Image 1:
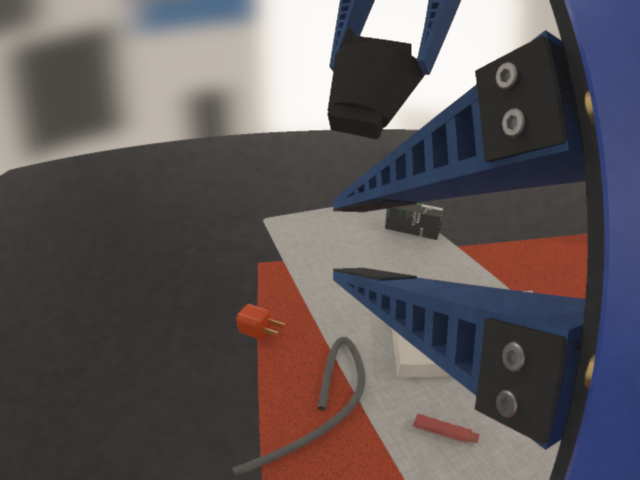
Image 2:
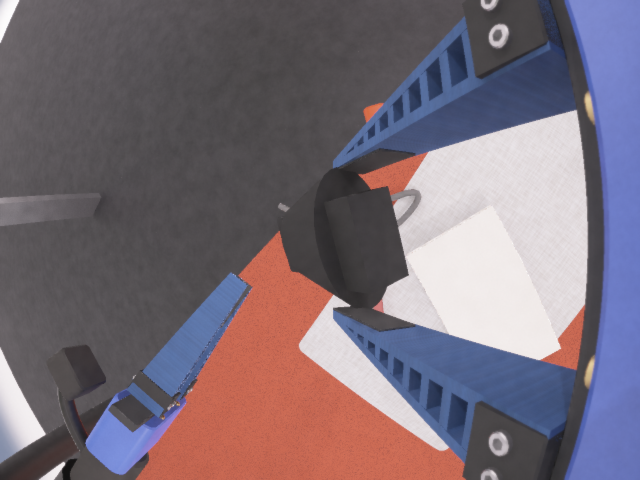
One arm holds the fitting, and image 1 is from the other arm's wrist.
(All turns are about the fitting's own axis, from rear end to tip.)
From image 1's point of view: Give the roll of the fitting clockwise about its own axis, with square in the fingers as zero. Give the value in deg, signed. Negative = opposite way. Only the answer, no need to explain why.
17

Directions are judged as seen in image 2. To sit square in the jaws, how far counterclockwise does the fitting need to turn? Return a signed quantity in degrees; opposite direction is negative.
-17

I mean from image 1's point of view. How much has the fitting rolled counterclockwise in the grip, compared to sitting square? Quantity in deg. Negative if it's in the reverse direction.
-17

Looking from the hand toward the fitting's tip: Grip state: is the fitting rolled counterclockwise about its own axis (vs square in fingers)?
Yes
